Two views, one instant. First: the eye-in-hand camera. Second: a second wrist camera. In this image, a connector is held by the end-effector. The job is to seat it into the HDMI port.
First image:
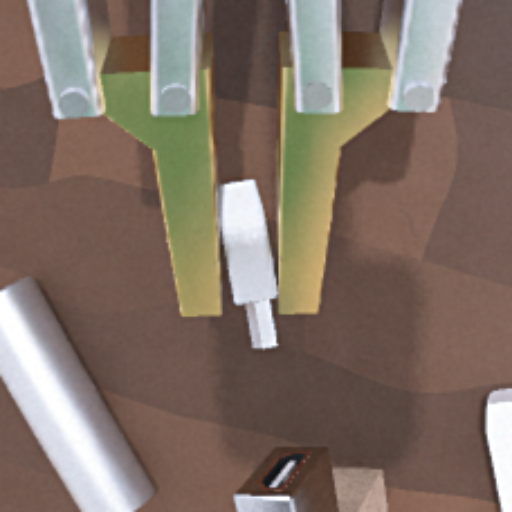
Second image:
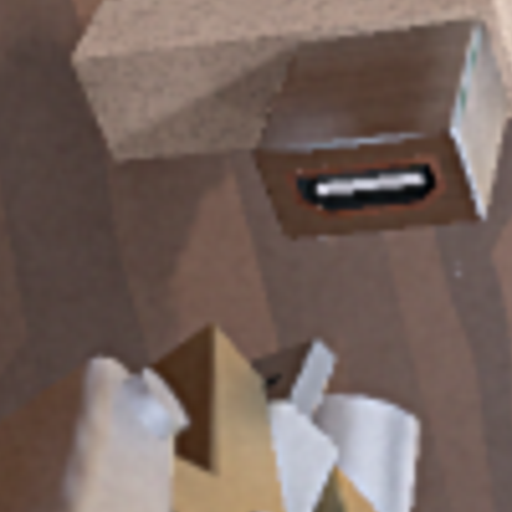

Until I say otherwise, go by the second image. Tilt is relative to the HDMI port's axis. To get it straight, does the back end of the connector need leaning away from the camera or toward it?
Toward the camera

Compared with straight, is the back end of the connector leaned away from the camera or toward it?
Away from the camera

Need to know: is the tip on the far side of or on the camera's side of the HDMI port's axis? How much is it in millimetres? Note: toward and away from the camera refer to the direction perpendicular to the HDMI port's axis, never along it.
Far side, 2 mm

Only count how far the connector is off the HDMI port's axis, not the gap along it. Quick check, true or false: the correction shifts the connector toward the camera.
True

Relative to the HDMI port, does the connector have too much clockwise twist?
No.
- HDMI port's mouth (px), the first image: (282, 470)
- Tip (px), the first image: (265, 343)
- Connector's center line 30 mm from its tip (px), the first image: (238, 188)
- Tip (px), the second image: (279, 369)
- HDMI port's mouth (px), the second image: (367, 188)
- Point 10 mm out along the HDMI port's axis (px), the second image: (348, 254)
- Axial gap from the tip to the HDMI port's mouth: 26 mm
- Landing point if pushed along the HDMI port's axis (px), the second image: (337, 192)
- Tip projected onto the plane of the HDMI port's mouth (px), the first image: (288, 462)
